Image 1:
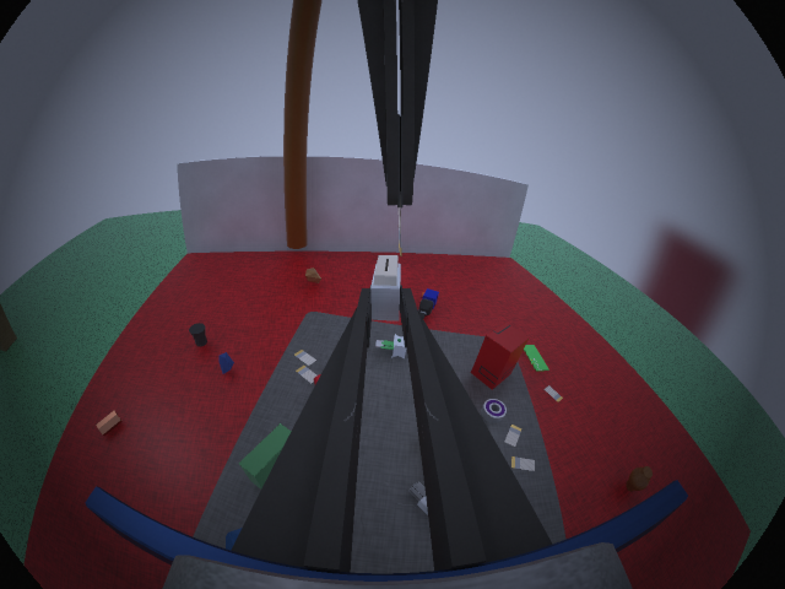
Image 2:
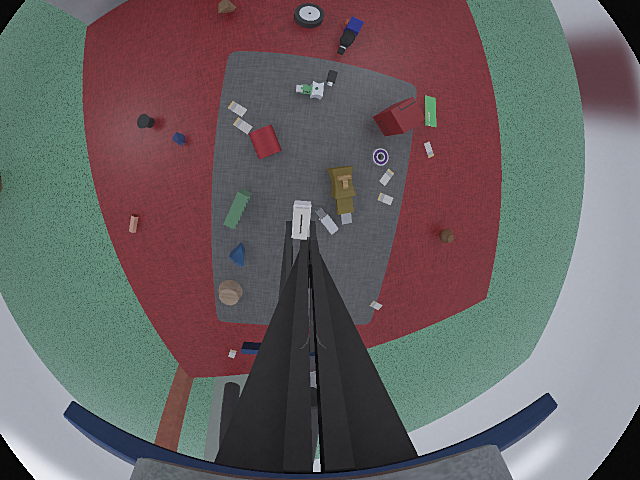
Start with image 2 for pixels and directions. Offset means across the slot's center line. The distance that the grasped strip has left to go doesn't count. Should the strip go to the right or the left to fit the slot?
It should go to the left.
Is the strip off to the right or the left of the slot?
It's off to the right.
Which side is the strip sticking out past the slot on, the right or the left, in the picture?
right
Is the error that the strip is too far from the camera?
Yes
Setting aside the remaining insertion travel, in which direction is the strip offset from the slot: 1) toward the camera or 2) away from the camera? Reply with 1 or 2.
2
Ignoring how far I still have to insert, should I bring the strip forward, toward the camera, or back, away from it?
I should bring it forward.
